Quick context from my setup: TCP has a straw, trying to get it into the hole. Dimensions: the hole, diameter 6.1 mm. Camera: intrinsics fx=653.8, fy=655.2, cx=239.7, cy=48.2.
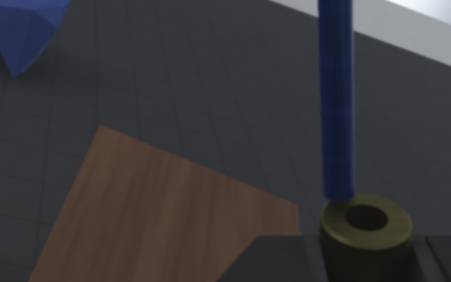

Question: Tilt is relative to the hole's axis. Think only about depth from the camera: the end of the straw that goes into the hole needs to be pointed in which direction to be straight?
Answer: Away from the camera
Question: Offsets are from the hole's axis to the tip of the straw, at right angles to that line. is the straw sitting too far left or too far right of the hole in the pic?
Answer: too far left
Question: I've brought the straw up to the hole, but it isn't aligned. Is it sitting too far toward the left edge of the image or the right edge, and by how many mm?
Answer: The left edge, 4.0 mm
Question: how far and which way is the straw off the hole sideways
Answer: 4.0 mm left
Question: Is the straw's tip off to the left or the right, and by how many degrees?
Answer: The right, 4°
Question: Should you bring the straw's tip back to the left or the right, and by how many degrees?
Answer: The left, 4°
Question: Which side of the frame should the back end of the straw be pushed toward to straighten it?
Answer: Right
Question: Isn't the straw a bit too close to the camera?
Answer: No
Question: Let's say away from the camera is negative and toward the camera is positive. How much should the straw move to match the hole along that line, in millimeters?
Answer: +3.9 mm
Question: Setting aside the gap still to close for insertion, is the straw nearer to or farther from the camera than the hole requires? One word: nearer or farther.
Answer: farther
